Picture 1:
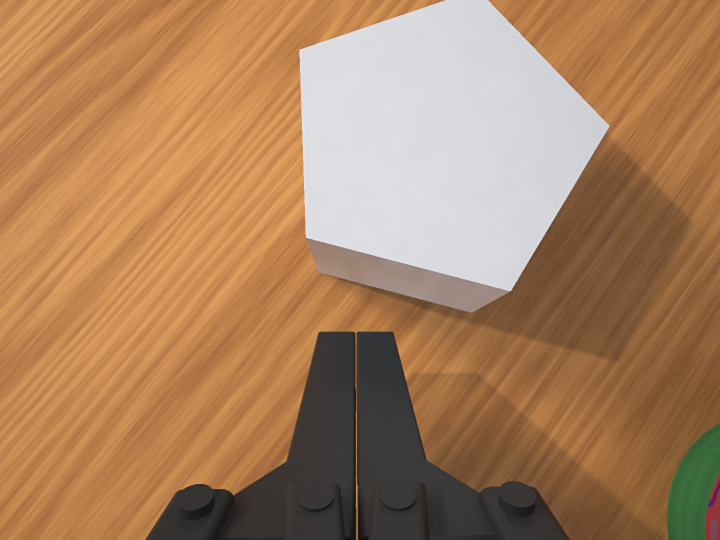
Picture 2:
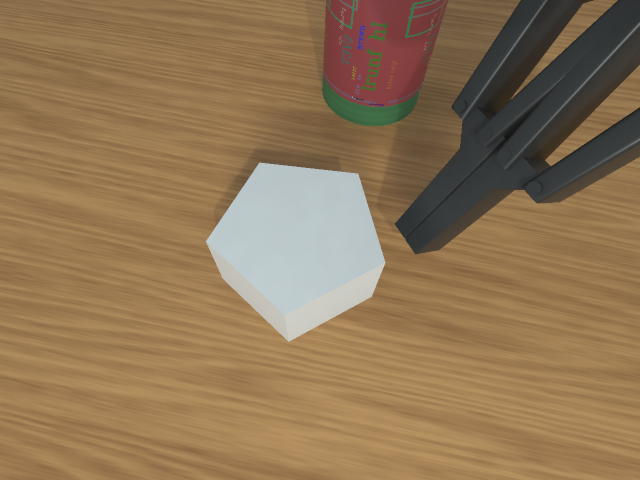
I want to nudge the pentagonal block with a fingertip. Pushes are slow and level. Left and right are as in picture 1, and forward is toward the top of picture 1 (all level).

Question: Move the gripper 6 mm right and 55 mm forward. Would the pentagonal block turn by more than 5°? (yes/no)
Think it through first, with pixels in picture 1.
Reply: The push goes from [356, 368] to [381, 141].
In picture 1, it goes mostly up.
The center of mass is at [429, 167].
The push's line passes left of the center of mass.
Pushing up, left of the center of mass, turns it clockwise.
Answer: yes

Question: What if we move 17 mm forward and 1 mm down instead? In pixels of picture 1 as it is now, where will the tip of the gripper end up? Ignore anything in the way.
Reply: [356, 295]
